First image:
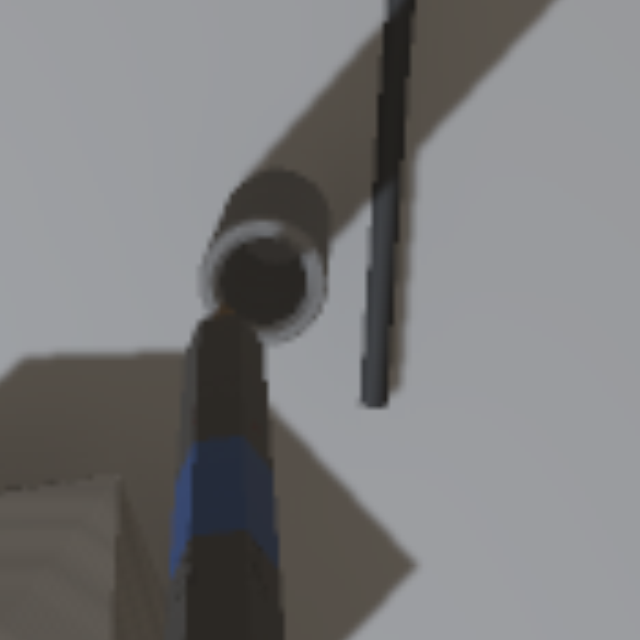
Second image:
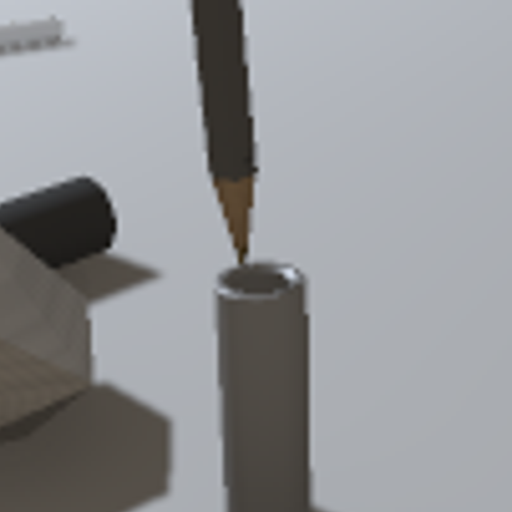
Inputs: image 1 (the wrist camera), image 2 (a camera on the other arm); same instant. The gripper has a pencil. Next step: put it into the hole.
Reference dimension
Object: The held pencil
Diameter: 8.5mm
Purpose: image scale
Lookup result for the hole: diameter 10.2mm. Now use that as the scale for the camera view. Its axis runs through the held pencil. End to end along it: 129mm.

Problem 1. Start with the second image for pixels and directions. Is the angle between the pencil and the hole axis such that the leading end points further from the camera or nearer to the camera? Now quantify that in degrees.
Further, 3 degrees

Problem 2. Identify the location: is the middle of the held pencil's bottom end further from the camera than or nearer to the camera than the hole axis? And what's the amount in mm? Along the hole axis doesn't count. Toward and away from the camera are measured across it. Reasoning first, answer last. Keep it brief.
Leading end at (243, 267), hole at (260, 278)
Gap along the axis ≈ 0.2 mm
Pushed straight in, it lands at (243, 268)
Its miss has a component of 11.2 px further from the camera
Scale that way ≈ 2.47 px/mm
Offset = 11.2 / 2.47 = 4.5 mm
=> Further, 4.5 mm

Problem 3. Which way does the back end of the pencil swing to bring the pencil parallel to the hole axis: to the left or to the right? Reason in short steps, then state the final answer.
Leading end at (243, 267)
30 mm back along its center line: (224, 94)
If it were straight, that would be at (238, 89)
The difference has a component of 13.3 px to the left
At about 6.48 px/mm, that's 13.3 / 6.48 = 2.1 mm
Its back end leans asin(2.1 / 30) = 4° that way, so its leading end points to the right
=> Right
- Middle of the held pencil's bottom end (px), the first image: (224, 308)
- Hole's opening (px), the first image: (263, 283)
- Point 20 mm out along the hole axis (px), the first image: (254, 317)
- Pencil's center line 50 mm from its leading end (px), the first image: (224, 453)
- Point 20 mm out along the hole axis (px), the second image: (257, 160)
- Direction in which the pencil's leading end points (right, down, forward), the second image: [0.05, 0.85, 0.53]
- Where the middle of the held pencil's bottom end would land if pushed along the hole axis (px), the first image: (224, 307)
